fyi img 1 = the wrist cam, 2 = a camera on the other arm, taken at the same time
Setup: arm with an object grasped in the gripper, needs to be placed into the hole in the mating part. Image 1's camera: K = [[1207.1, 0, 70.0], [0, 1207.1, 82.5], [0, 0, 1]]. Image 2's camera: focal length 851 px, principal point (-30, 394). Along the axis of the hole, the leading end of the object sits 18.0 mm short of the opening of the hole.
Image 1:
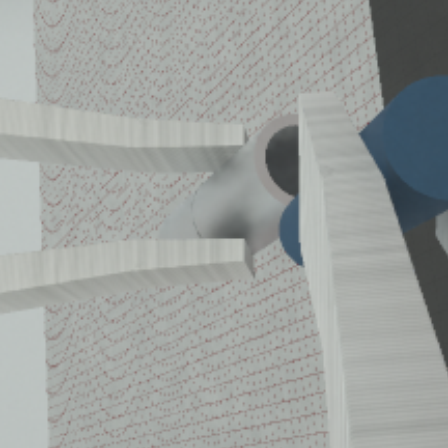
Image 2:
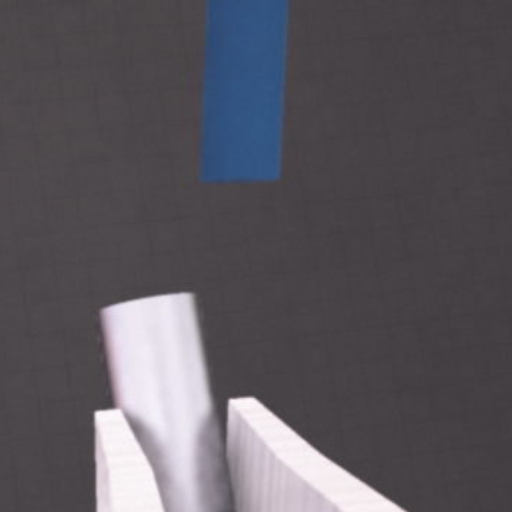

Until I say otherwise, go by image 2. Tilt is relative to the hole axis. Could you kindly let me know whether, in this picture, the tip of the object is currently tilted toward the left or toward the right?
The tip is tilted toward the left.
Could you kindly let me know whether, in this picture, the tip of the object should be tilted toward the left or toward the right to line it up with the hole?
The tip should be tilted toward the right.
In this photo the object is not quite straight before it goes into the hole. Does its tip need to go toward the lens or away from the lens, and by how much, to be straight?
Toward the lens, 11°
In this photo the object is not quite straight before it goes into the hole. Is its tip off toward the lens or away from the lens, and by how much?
Away from the lens, 11°
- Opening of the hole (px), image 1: (302, 161)
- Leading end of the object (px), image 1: (318, 231)
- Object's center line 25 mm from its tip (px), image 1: (349, 208)
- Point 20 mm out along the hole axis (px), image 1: (348, 125)
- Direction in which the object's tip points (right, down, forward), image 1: [0.03, 0.25, 0.97]
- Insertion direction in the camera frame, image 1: [-0.21, 0.36, 0.91]
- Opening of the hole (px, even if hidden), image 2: (146, 304)
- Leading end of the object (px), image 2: (239, 180)
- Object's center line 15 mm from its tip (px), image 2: (243, 88)
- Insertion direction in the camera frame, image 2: [0.15, 0.99, -0.05]
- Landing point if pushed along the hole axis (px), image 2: (257, 284)
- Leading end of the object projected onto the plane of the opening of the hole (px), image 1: (277, 256)
